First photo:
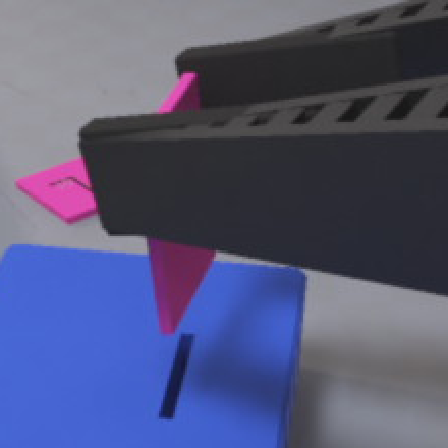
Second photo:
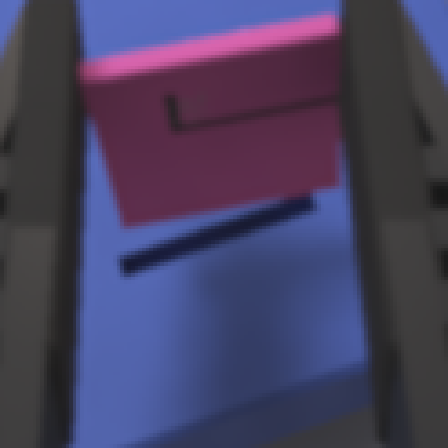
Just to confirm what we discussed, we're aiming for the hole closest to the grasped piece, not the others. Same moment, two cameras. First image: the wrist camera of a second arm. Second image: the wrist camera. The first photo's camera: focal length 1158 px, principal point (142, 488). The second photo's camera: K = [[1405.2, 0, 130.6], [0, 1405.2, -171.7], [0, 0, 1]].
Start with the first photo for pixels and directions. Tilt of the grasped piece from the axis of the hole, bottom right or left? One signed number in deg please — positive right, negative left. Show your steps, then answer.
Bottom at (189, 293)
30 mm back along its center line: (167, 120)
If it were straight, that would be at (191, 120)
The difference has a component of 24.6 px left
At about 6.81 px/mm, that's 24.6 / 6.81 = 3.6 mm
Its rear end leans asin(3.6 / 30) = 7° that way, so its bottom points right
Answer: 7

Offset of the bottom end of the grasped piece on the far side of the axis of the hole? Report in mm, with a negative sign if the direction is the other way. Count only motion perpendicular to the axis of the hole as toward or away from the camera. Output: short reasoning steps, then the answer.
The first photo: bottom at (189, 293), hole at (177, 374)
The second photo: bottom at (230, 200), hole at (218, 233)
Let g be the gap along the axis, d the offset away from the first photo's camera, and s the offset to the right in the first photo
s ≈ 1.9 mm
In the first photo it looks 13.2 mm out along the axis: 0.8 g + 0.61 d = 13.2
In the second photo it looks 1.7 mm across the axis (right is positive): 0.93 d + 0.38 s = 1.7
Solving: g = 15.7 mm, d = 1.1 mm
Answer: 1.1

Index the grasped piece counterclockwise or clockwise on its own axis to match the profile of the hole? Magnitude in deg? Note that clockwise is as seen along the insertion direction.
counterclockwise, 8°

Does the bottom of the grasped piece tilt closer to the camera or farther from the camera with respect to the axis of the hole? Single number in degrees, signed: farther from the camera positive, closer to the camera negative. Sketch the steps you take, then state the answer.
If it were straight, the grasped piece would be seen about 57° from end-on
It's seen about 58° from end-on
Its rear end leans 58 - 57 = 1° farther from the camera, so its bottom points closer to the camera
Answer: -1

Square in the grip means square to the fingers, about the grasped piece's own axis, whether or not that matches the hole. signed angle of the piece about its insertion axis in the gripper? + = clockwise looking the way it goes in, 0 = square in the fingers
-9°

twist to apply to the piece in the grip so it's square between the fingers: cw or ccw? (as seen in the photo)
cw
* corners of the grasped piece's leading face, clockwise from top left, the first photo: (204, 255), (216, 256), (172, 336), (160, 335)
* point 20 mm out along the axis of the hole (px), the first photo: (177, 275)
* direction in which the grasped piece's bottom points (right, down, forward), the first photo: [0.13, 0.74, 0.66]
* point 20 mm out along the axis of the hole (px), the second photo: (212, 176)
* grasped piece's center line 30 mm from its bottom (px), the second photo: (209, 58)
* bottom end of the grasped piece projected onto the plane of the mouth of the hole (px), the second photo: (233, 243)
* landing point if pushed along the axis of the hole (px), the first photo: (188, 370)

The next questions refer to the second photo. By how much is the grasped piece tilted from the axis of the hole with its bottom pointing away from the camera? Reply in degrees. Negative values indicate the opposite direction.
-7

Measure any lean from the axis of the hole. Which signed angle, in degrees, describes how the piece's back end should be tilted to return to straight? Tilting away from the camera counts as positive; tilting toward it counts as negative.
-7°
